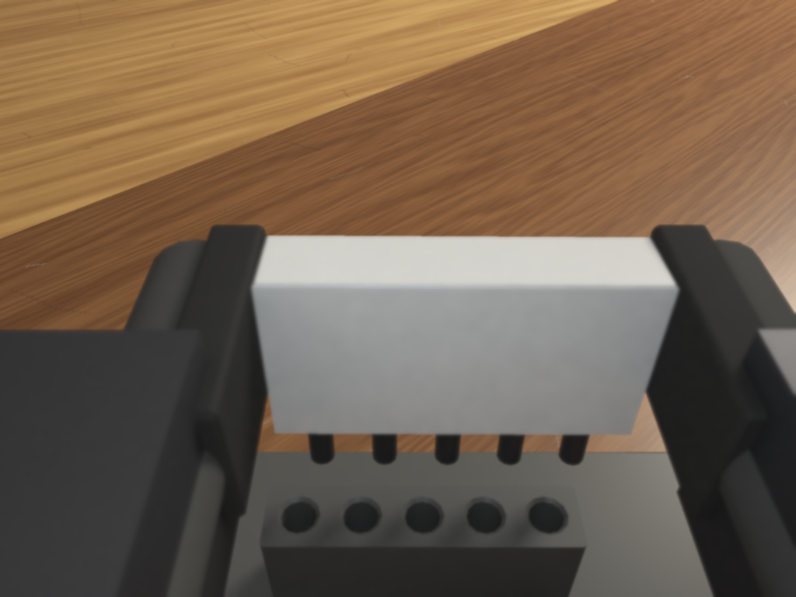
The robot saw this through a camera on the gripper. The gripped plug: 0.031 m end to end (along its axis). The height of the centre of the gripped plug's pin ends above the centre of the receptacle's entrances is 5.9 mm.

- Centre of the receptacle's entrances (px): [422, 515]
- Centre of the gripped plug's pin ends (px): [446, 455]
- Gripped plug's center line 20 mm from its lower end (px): [455, 338]
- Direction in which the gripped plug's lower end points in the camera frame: [-0.01, 0.79, 0.61]
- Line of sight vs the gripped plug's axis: 39°
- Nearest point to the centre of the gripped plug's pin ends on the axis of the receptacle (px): [423, 488]
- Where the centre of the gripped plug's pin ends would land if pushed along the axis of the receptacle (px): [444, 481]

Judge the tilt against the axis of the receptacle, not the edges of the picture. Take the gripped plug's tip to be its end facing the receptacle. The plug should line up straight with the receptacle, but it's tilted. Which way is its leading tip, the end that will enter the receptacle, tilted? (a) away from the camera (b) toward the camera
b

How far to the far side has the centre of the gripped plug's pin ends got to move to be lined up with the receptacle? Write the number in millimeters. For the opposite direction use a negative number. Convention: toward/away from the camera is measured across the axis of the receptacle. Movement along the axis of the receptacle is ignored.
-5
